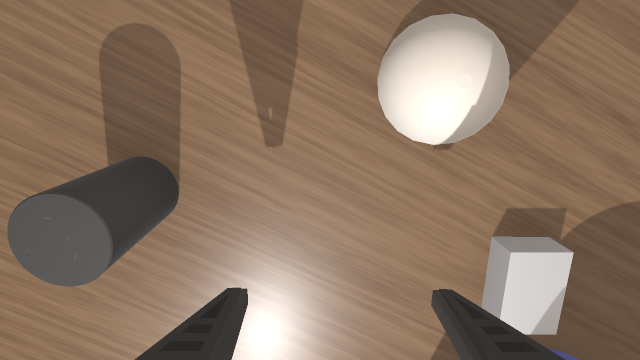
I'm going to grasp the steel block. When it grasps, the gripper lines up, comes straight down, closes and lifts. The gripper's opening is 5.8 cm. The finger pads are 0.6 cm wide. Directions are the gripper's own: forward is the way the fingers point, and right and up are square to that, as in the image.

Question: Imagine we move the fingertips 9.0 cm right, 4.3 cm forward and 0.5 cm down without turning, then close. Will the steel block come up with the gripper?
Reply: Yes

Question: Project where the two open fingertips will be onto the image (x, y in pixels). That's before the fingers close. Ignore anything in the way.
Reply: (470, 250) and (598, 251)

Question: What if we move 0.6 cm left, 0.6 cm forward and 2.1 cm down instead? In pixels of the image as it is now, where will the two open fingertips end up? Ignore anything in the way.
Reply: (235, 339) and (402, 340)
